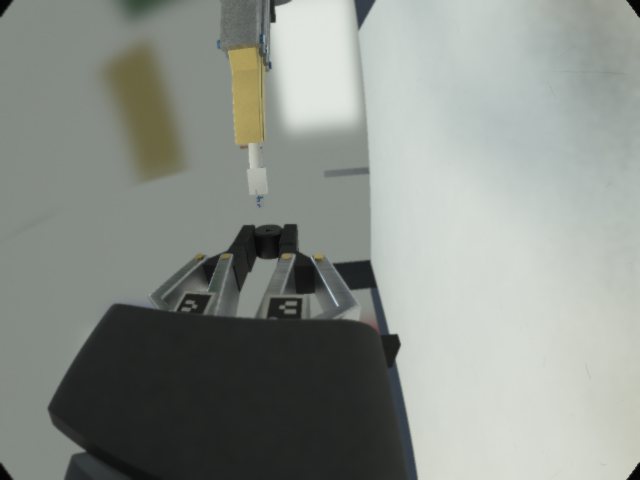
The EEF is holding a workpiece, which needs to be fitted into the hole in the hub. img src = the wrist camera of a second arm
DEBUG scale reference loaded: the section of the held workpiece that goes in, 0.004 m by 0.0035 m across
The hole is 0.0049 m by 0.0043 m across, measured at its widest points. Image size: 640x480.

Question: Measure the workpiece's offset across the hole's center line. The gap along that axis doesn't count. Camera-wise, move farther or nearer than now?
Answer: Farther
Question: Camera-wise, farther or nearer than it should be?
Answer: Nearer
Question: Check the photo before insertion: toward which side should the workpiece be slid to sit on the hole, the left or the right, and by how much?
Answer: The right, 2.8 mm
